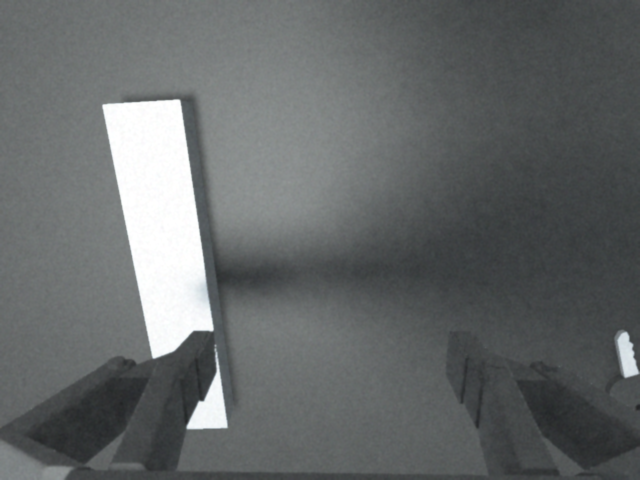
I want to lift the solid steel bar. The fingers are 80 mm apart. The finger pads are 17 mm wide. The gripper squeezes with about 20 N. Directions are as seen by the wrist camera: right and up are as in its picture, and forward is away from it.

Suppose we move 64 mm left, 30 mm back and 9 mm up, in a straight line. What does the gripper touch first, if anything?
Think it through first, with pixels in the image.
Path of the gripper's tip: [330, 351] to [99, 349]
Height above the table: 57 mm to 84 mm
Nothing is in the way.
Answer: Nothing

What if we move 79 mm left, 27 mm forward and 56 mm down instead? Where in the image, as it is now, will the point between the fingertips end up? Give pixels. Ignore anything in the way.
[137, 467]

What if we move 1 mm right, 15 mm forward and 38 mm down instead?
[333, 438]
